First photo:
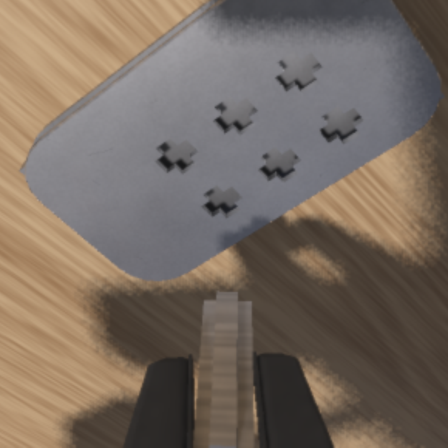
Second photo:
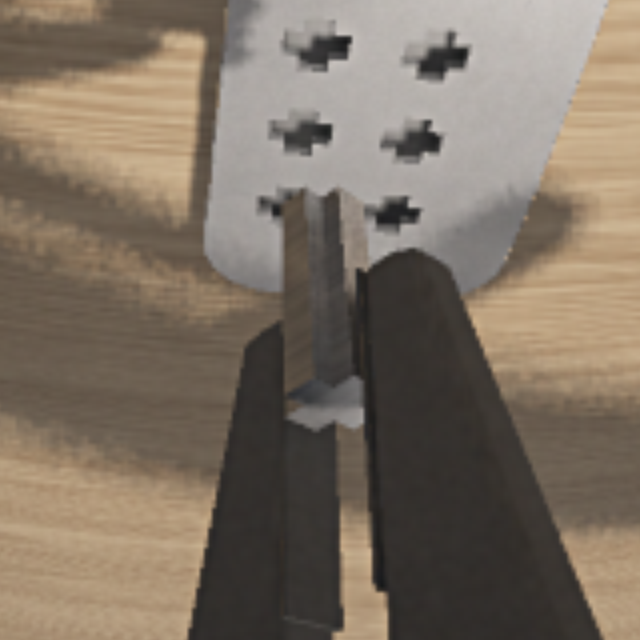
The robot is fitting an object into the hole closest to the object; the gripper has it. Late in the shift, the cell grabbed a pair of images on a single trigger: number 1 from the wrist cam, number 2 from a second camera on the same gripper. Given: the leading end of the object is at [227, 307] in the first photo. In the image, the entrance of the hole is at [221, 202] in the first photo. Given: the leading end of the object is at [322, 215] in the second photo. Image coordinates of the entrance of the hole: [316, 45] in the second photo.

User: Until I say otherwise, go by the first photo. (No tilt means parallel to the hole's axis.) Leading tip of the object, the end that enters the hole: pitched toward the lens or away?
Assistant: Toward the lens
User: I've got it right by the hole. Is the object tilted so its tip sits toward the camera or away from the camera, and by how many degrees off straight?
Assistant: Tip toward the camera, 2.6°
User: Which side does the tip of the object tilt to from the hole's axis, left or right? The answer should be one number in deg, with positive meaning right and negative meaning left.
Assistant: +4.4
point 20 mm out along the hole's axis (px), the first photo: [225, 262]
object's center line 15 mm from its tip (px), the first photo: [225, 382]
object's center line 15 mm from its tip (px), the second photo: [328, 310]
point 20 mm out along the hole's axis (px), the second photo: [318, 142]
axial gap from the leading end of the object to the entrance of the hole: 32 mm
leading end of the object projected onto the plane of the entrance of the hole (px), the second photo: [317, 45]
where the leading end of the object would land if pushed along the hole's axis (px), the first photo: [221, 201]
